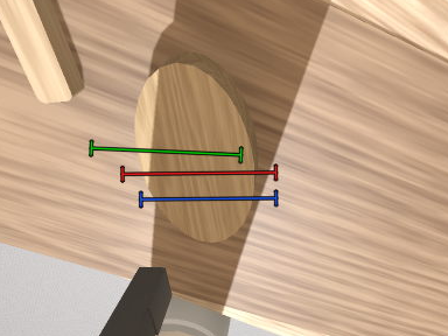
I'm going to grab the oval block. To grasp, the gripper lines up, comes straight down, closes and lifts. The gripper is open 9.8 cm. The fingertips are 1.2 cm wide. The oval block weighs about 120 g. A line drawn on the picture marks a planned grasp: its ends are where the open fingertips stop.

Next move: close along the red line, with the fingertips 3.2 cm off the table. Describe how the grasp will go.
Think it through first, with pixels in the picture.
Open fingertips: (122, 174) and (275, 172)
Way in: clear.
Between the pads: nothing. They close 0.4 cm short of it.
Answer: The fingers miss it, and close on air.
